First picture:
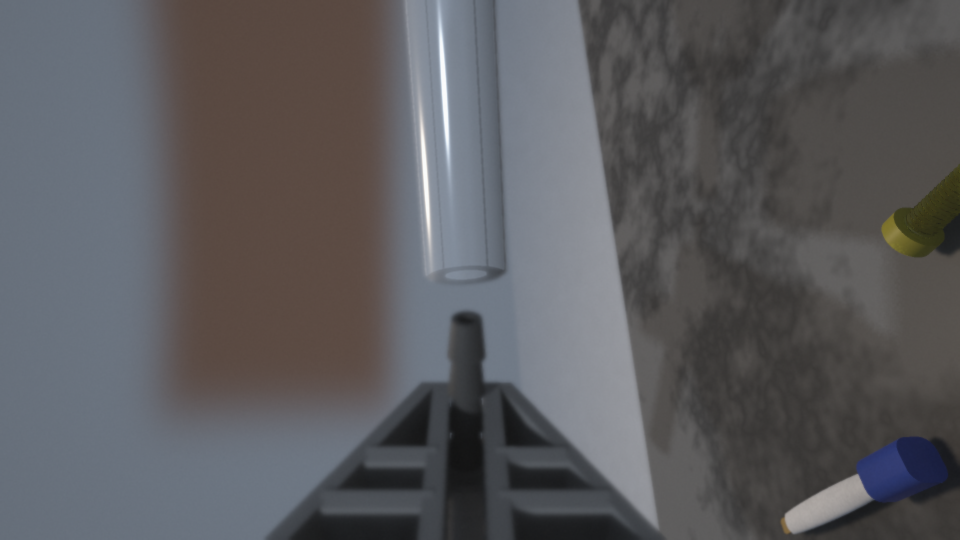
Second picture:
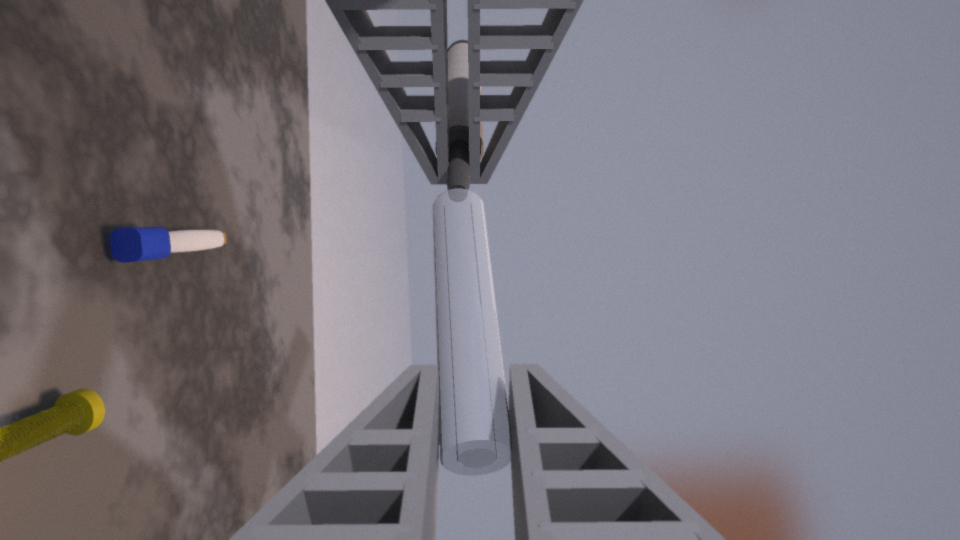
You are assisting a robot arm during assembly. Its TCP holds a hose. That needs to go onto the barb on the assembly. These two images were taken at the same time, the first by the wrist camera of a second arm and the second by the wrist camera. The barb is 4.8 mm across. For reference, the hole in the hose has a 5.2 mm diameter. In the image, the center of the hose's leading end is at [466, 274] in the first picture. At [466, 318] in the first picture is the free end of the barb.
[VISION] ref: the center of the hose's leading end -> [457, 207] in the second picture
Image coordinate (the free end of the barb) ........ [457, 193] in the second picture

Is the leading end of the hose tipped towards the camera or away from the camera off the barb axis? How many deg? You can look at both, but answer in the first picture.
13 degrees towards
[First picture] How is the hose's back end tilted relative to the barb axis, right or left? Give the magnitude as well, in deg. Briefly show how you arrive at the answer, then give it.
Leading end at [466, 274]
20 mm back along its center line: [455, 93]
If it were straight, that would be at [466, 96]
The difference has a component of 11.6 px left
At about 9.58 px/mm, that's 11.6 / 9.58 = 1.2 mm
Its back end leans asin(1.2 / 20) = 3° that way, so its leading end points right
So: 3 degrees left
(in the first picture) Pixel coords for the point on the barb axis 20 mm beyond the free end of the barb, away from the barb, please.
[467, 152]
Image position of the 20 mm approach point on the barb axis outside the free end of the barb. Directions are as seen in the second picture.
[455, 247]
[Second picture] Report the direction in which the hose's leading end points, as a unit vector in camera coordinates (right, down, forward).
[-0.07, -0.72, 0.69]
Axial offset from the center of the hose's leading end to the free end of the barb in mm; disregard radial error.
5.8 mm
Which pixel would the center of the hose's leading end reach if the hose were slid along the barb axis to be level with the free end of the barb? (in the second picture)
[458, 193]
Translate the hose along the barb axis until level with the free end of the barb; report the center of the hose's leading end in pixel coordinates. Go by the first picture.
[465, 318]
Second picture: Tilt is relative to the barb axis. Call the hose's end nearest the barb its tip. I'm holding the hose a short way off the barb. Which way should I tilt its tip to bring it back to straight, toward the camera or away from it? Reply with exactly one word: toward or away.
away
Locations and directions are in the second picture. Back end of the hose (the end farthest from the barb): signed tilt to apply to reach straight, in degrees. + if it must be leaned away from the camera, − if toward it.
-12°
